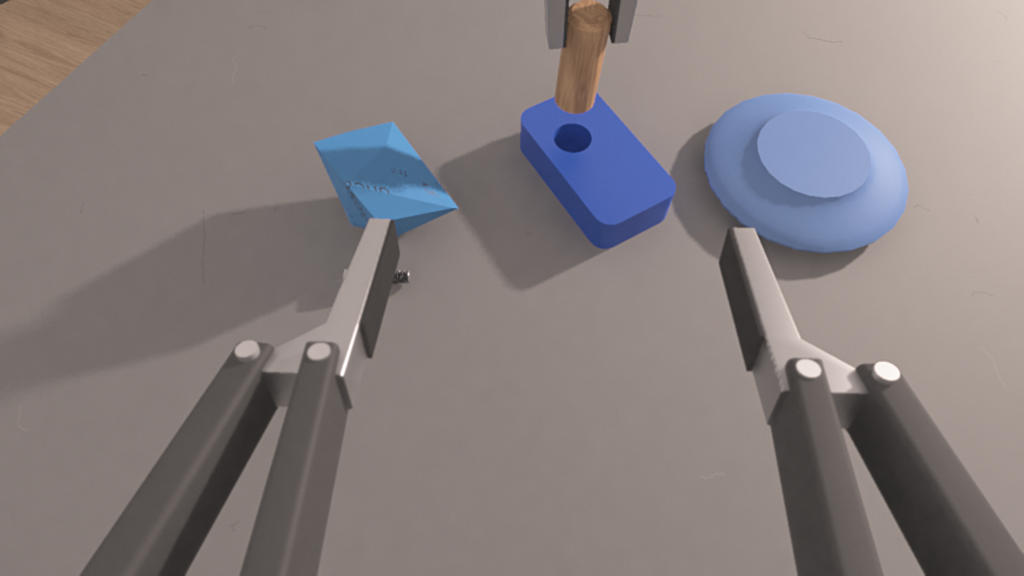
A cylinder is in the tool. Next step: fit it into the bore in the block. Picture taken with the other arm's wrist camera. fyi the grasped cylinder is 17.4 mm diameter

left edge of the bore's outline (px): (553, 135)
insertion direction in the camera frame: [-0.01, 0.48, 0.88]
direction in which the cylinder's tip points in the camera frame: [-0.04, 0.47, 0.88]

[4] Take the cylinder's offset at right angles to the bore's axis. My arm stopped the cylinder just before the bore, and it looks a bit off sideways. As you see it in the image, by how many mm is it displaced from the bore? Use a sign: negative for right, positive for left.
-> +1.4 mm

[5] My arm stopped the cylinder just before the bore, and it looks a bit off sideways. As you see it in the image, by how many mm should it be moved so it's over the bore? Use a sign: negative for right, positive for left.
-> -1.4 mm
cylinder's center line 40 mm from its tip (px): (587, 27)
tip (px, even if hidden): (573, 102)
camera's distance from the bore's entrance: 31.0 cm
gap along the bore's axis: 18.2 mm

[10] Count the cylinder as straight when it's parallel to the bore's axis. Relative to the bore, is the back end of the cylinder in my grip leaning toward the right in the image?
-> Yes
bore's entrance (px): (572, 137)
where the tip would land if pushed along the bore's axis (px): (570, 130)

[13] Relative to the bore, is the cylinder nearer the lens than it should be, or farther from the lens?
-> Farther

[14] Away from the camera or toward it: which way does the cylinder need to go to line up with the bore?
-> toward
